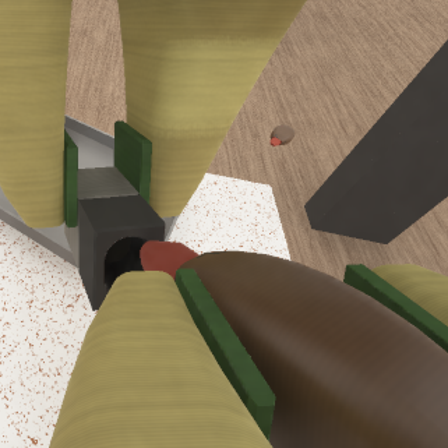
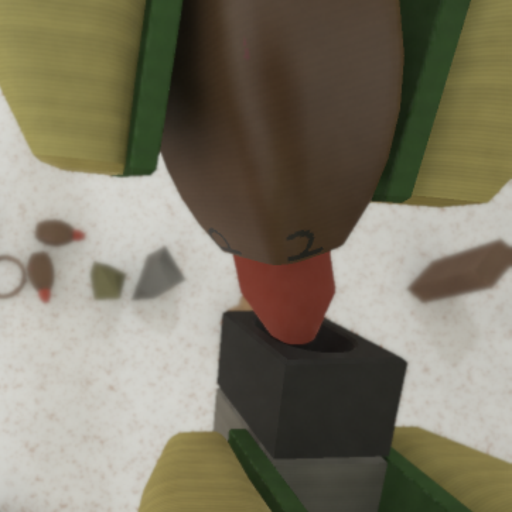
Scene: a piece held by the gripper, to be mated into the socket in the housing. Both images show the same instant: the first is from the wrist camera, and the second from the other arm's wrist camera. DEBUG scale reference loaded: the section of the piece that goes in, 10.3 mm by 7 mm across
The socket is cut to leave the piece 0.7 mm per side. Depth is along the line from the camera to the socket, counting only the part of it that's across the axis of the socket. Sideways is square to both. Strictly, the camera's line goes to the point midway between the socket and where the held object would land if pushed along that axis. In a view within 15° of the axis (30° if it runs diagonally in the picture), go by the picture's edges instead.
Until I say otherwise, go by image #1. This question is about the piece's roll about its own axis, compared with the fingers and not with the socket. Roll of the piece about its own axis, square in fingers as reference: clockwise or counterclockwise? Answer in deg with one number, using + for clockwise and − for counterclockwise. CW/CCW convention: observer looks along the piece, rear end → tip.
-8
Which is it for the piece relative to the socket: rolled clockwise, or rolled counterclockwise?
counterclockwise
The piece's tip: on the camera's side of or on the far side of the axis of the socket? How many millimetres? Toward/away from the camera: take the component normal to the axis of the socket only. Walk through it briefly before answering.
Image #1: tip at [148, 253], socket at [129, 269]
Image #2: tip at [291, 334], socket at [300, 330]
Let g be the gap along the axis, d the offset away from image #1's camera, and s the offset to the right in image #1
s ≈ 4.1 mm
In image #1 it looks -0.5 mm out along the axis: 0.65 g + 0.76 d - 0.03 s = -0.5
In image #2 it looks -0.6 mm out along the axis: 0.94 g + 0.15 d - 0.3 s = -0.6
Solving: g = 0.9 mm, d = -1.2 mm
=> camera's side, 1.2 mm
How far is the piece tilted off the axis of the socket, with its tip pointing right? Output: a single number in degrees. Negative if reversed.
-14
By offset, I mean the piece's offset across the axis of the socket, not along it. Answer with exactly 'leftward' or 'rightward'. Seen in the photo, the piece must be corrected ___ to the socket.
leftward
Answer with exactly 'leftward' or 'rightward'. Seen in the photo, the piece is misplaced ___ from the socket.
rightward
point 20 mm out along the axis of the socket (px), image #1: [189, 374]
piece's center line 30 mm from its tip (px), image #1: [355, 420]
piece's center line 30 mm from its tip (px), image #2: [240, 45]
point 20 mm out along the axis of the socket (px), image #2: [323, 154]
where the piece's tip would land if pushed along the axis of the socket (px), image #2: [291, 341]
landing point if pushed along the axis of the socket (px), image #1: [146, 251]
